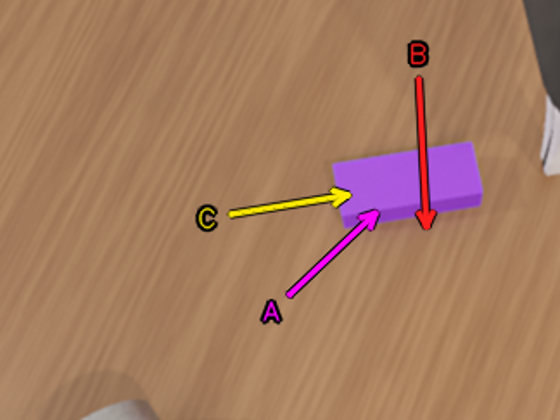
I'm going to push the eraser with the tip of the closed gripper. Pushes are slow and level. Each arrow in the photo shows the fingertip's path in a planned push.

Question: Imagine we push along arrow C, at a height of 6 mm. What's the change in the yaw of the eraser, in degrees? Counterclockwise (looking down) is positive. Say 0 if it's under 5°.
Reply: 0

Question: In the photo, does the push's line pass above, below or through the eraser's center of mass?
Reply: Through it

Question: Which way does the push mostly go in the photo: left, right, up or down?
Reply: right

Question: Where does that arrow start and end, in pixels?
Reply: From (230, 214) to (347, 195)
